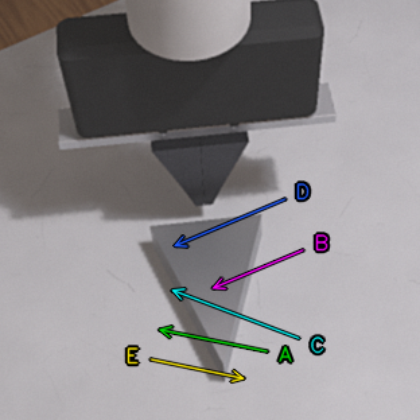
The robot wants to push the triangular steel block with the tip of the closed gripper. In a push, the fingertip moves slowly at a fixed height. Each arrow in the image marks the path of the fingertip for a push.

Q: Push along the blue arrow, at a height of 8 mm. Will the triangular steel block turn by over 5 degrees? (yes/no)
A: yes
